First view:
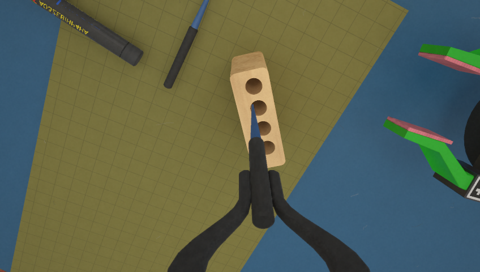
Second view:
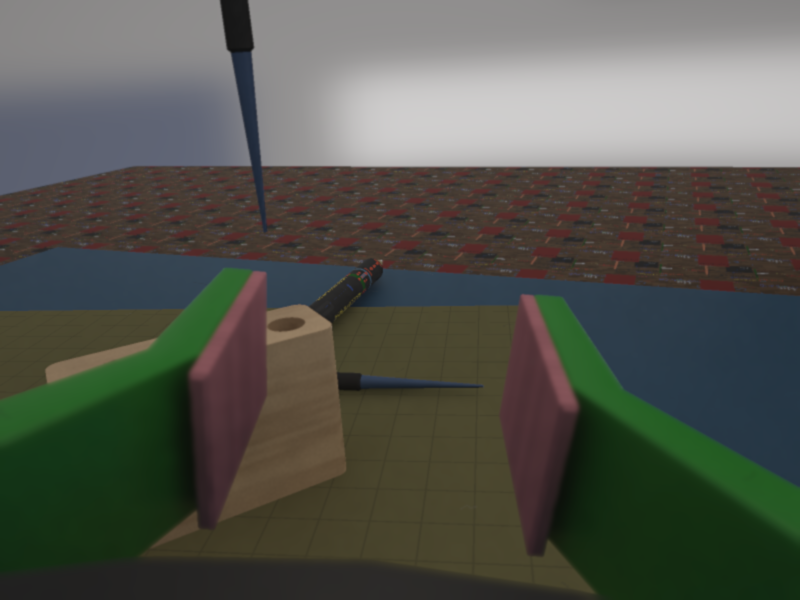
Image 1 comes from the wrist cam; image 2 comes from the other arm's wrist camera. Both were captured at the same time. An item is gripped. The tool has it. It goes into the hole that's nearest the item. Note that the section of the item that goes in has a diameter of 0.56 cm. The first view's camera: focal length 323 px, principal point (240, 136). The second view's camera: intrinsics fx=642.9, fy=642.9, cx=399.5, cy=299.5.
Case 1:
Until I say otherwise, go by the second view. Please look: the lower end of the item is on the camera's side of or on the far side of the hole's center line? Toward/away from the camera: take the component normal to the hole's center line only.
far side

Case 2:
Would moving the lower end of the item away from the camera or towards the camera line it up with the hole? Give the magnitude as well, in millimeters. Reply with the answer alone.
1.6 mm towards

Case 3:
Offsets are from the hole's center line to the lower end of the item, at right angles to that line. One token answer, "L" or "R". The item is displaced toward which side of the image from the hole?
L

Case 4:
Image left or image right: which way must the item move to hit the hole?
Image right

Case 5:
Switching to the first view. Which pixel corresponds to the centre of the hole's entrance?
(253, 86)

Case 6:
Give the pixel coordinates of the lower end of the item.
(252, 105)

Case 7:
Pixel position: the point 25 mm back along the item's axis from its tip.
(254, 121)

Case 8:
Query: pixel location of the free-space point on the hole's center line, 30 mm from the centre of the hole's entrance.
(255, 101)

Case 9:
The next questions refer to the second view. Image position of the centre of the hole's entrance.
(286, 324)

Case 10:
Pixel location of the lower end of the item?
(265, 231)

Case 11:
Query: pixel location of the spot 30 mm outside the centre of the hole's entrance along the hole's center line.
(274, 229)

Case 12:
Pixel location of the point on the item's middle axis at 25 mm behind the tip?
(253, 145)

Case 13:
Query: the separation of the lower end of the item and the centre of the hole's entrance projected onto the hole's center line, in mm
29.2

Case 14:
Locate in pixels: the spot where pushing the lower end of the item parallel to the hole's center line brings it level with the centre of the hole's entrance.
(277, 323)

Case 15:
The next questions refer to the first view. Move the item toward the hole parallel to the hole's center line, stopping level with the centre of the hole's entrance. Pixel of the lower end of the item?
(251, 89)

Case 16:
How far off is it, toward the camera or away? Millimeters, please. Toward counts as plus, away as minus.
-2.1 mm

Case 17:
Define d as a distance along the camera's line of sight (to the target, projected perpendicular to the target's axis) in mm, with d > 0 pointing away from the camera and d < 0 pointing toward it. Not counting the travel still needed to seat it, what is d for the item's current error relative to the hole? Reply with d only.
2.1
